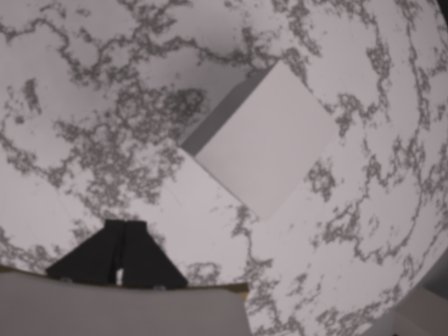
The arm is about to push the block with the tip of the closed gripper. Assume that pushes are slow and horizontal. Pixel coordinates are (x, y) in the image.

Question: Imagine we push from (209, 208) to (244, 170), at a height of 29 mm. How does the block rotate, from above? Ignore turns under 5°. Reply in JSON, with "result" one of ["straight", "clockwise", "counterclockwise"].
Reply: {"result": "counterclockwise"}
